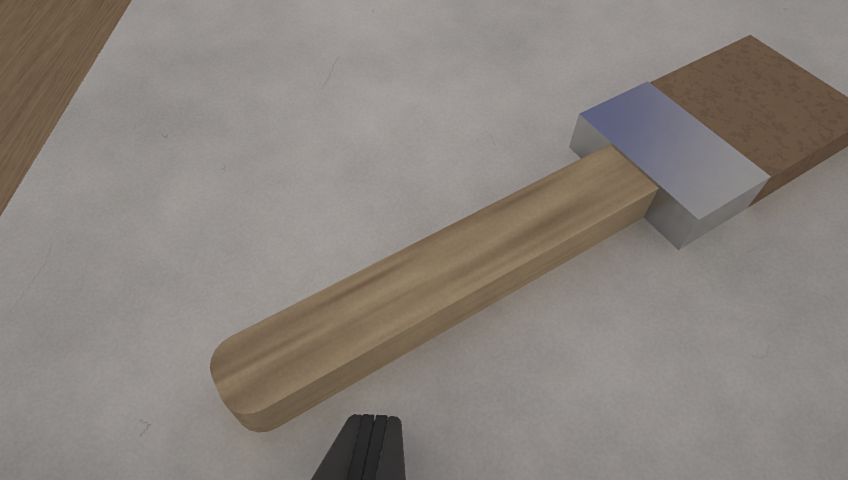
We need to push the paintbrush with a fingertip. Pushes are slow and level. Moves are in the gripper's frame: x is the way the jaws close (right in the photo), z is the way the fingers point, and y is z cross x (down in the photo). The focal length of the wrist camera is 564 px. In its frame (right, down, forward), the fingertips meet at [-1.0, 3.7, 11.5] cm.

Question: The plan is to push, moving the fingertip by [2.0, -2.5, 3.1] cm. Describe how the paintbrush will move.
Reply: It slides, and turns clockwise by about 10° (seen from above).

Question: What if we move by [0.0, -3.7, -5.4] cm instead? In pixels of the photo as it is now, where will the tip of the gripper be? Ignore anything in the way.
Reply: [310, 414]

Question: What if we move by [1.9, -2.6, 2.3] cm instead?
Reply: [472, 267]
